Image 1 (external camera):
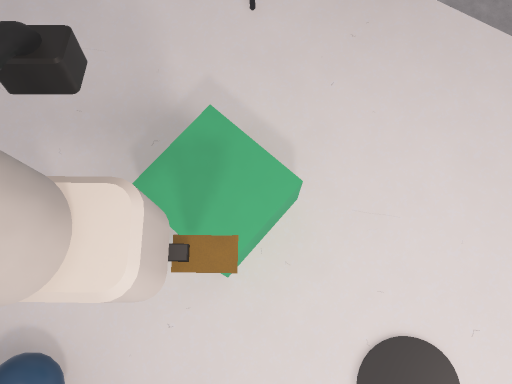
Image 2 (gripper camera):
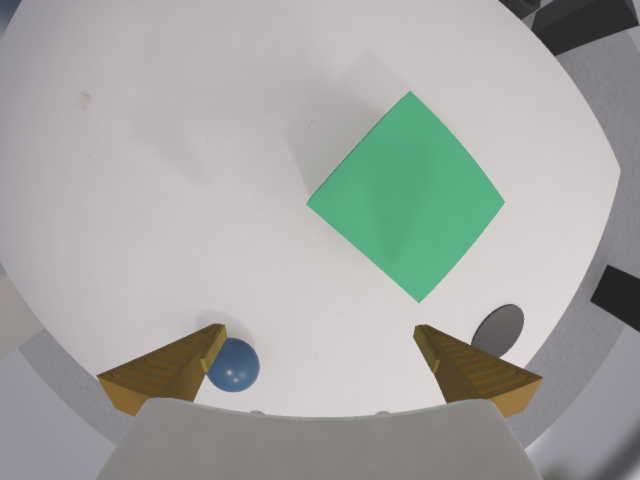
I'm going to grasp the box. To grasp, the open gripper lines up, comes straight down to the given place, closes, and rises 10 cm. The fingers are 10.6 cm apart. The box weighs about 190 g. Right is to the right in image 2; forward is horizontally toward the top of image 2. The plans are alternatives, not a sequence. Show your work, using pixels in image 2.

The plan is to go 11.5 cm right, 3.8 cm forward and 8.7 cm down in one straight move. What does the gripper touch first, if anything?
Path of the gripper's tip: [320, 335] to [448, 234]
Height above the table: 10.8 cm to 2.1 cm
After 10.7 cm, a finger hits the box at [363, 254].
Answer: The box

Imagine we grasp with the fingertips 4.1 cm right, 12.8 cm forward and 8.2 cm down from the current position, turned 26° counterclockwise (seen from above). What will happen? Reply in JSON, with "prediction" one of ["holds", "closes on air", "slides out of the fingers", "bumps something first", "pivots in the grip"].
Open fingertips: [311, 148] and [427, 102]
Their height above the table: 2.7 cm
Way in: clear.
The fingers overlap it by 4.0 cm from their tips.
They meet a corner or a slope.
That's too steep for friction to hold.
Answer: {"prediction": "slides out of the fingers"}

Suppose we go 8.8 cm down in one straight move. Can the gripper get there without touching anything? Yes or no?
Path of the gripper's tip: [320, 335] to [320, 275]
Height above the table: 10.8 cm to 2.0 cm
After 4.5 cm, a finger hits the box at [407, 293].
Answer: No
